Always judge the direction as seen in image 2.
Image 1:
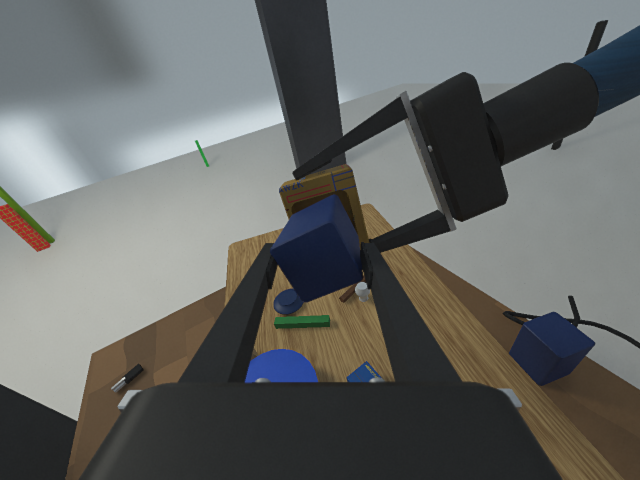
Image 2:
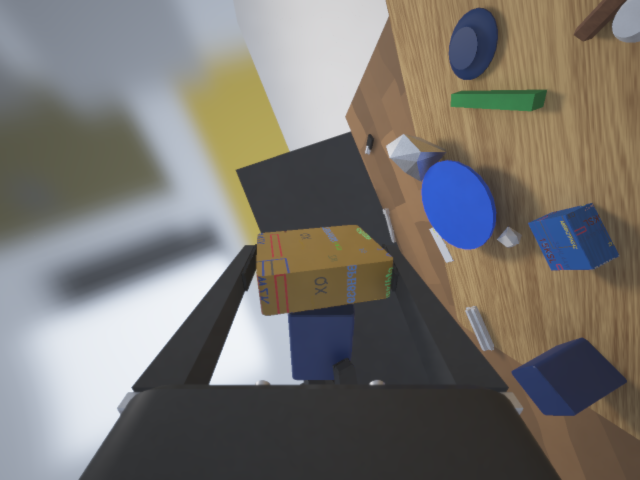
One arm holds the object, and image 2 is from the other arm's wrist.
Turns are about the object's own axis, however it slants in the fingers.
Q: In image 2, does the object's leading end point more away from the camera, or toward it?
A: Toward
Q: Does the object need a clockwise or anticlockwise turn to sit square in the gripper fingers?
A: Anticlockwise
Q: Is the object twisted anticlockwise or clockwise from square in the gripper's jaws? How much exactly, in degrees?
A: 28 degrees clockwise
